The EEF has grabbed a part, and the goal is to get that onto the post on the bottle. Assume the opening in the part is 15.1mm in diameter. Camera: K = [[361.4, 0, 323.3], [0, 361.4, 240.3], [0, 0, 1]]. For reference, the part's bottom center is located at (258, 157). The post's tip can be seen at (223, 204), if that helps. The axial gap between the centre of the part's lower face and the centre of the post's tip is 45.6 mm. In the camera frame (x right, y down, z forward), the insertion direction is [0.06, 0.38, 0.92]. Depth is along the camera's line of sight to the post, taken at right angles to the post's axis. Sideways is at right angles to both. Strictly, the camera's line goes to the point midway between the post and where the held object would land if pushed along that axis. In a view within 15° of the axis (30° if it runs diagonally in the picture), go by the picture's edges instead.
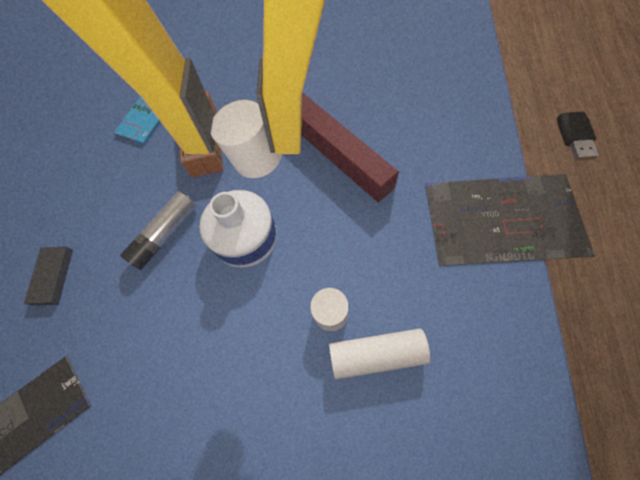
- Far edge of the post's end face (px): (218, 193)
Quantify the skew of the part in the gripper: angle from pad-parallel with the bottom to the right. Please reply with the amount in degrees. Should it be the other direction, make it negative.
11
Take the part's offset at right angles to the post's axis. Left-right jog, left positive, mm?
22.5 mm
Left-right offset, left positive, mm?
-22.5 mm
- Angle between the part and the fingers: 12 deg
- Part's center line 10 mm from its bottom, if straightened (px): (251, 140)
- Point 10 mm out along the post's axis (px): (216, 194)
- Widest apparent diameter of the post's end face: 29 px
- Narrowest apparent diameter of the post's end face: 24 px
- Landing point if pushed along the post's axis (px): (279, 212)
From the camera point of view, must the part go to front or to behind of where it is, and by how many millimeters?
To behind, 18.4 mm
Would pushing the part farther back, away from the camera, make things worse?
No
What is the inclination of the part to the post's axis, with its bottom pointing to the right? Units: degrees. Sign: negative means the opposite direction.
6
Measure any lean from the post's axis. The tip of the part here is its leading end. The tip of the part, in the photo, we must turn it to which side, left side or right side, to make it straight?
left
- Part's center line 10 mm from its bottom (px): (247, 140)
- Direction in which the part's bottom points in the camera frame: [0.20, 0.39, 0.90]
